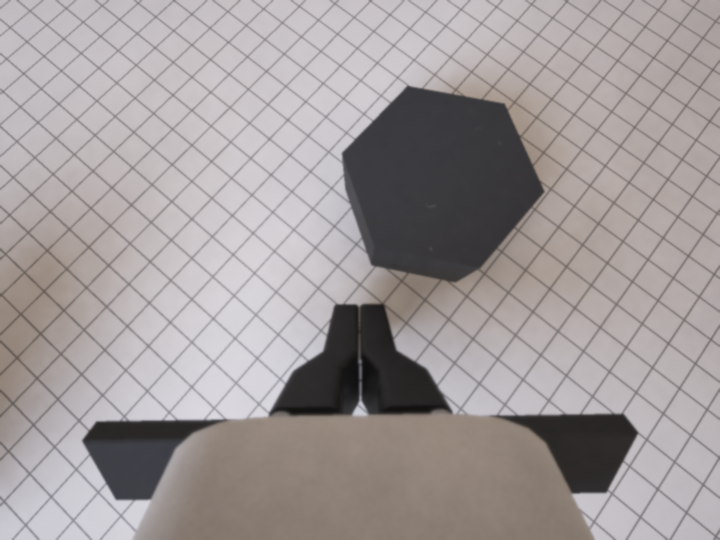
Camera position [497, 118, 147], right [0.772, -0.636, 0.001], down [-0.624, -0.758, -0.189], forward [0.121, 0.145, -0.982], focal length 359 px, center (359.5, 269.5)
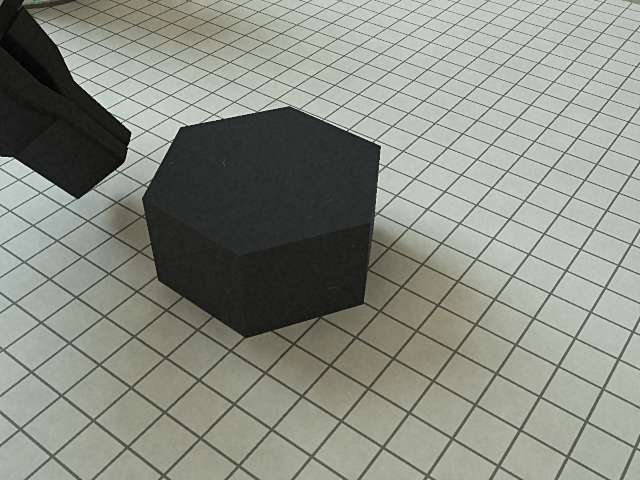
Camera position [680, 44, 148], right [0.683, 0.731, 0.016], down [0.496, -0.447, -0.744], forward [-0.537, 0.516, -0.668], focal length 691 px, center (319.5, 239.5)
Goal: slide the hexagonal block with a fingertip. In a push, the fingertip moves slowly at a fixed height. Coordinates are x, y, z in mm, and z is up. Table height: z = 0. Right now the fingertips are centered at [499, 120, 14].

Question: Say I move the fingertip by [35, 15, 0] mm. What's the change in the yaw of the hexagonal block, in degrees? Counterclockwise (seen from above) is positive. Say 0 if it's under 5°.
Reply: 0
